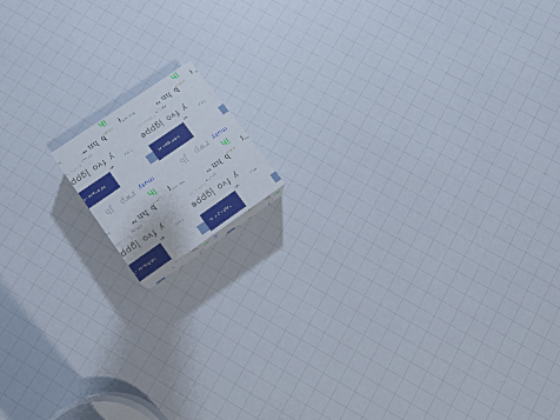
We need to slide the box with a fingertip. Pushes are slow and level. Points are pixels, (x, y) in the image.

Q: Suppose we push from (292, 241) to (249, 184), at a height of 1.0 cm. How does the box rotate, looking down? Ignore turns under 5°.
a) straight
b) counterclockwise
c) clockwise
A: b
